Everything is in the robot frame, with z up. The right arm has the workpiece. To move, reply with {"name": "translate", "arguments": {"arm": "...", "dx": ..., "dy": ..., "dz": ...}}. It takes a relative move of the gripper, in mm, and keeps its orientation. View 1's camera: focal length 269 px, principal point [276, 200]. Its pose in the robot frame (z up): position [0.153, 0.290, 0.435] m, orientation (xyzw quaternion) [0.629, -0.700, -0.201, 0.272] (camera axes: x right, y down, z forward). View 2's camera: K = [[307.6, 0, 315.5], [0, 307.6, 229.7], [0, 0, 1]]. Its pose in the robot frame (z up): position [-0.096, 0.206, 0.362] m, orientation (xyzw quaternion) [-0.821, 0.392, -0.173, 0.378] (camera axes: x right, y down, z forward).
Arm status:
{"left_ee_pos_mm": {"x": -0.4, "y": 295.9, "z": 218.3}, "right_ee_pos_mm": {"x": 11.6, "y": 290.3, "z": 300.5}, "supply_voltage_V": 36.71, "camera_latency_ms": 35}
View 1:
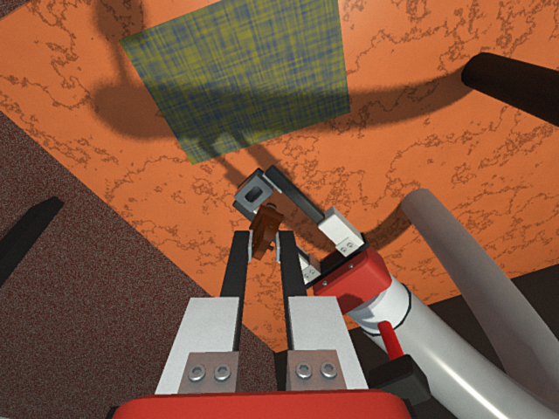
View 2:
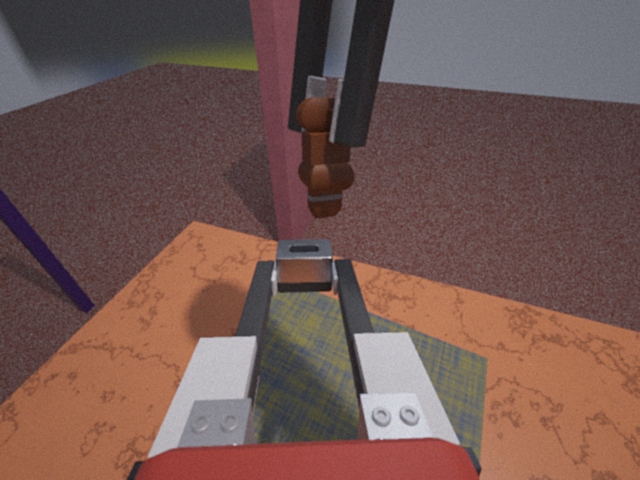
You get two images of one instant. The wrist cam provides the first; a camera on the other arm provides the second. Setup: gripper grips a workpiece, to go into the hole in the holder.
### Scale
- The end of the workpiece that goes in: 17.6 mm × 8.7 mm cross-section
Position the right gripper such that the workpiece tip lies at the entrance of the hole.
{"name": "translate", "arguments": {"arm": "right", "dx": -4.3, "dy": 11.8, "dz": -27.6}}
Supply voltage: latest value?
36.71 V
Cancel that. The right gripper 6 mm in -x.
{"name": "translate", "arguments": {"arm": "right", "dx": -6.0, "dy": 0.0, "dz": 0.0}}
